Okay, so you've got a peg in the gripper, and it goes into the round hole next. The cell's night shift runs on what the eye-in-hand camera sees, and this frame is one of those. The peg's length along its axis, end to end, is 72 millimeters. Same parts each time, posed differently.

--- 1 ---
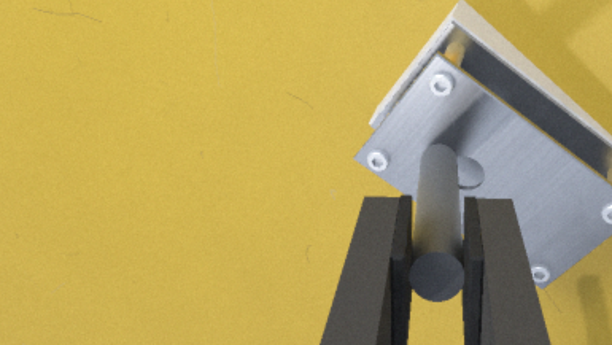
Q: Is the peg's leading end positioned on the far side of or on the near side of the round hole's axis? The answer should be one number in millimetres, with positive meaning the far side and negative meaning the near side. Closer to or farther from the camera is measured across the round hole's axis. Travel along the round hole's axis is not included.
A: -2

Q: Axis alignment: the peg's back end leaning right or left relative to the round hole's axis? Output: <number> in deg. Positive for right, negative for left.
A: 6

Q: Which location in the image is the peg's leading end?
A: (438, 161)

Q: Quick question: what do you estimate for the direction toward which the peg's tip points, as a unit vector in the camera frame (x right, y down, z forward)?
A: [0.00, -0.38, 0.92]

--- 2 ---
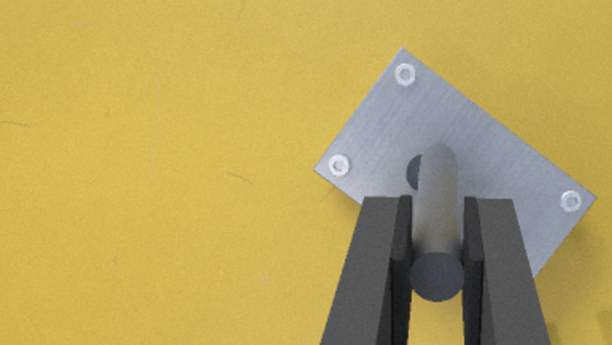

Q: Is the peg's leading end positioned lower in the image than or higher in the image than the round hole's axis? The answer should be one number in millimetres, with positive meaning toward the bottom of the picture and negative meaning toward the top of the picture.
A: -3

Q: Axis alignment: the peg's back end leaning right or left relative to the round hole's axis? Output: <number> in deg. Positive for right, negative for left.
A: -1

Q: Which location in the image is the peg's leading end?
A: (438, 161)

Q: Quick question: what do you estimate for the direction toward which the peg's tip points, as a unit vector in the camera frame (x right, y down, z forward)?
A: [0.00, -0.38, 0.92]

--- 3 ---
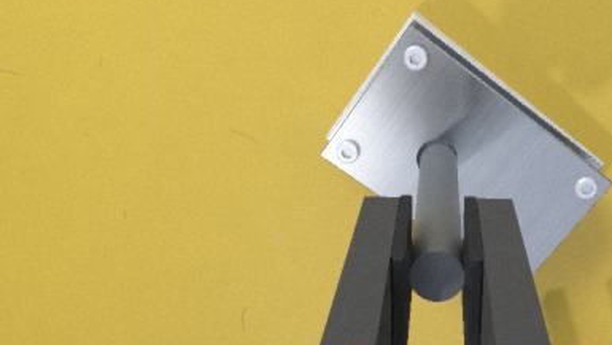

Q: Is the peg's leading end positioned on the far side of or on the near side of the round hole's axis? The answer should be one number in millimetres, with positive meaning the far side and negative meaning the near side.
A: 0

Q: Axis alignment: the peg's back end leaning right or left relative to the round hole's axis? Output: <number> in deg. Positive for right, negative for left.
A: 0

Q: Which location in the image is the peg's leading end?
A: (438, 161)

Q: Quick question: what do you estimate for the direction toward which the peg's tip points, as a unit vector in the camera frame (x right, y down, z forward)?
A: [0.00, -0.38, 0.92]

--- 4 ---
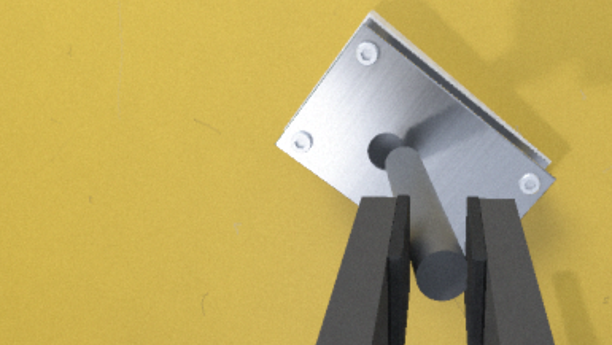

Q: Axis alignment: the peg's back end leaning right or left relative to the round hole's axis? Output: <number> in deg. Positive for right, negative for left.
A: 8

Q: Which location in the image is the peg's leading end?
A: (403, 164)

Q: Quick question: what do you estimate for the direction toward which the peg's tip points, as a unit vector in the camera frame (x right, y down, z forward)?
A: [-0.15, -0.37, 0.92]

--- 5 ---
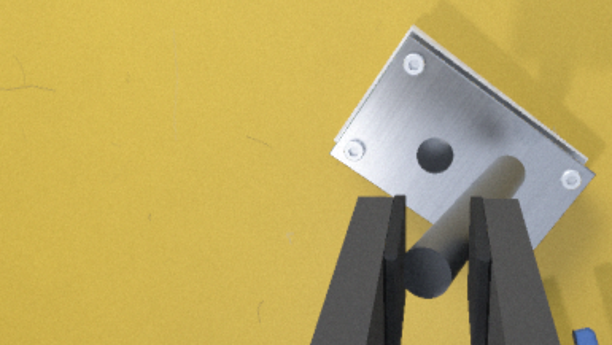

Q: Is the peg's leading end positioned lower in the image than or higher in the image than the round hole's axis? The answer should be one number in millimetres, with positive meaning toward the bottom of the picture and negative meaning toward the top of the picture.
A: -1

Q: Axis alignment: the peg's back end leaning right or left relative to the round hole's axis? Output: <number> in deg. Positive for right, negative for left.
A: -16

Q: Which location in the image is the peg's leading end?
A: (507, 173)

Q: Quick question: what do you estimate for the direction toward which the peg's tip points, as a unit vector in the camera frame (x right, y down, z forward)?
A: [0.27, -0.33, 0.90]

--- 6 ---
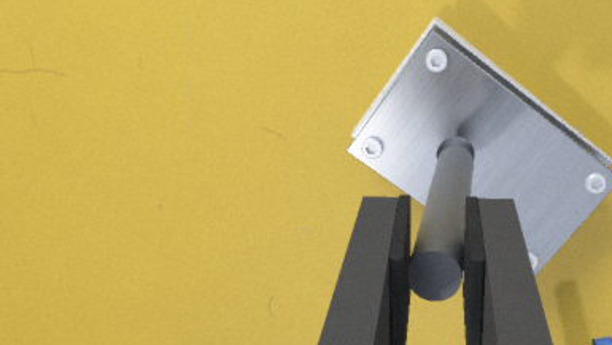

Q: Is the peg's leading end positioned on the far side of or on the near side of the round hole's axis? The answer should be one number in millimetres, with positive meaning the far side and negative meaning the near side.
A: -2

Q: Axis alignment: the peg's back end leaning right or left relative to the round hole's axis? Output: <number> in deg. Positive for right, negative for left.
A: -3

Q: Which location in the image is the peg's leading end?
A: (455, 163)

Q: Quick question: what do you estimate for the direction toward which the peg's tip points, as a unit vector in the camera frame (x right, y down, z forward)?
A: [0.06, -0.38, 0.92]

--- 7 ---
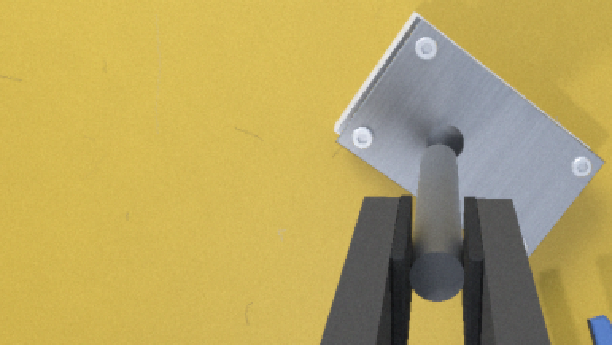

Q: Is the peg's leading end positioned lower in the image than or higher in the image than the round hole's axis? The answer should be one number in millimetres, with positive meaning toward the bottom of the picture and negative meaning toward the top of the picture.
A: 1

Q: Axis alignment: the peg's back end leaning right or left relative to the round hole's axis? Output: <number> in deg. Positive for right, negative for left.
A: -6

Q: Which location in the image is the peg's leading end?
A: (438, 161)

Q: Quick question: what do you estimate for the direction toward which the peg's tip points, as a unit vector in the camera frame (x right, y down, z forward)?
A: [0.00, -0.38, 0.92]
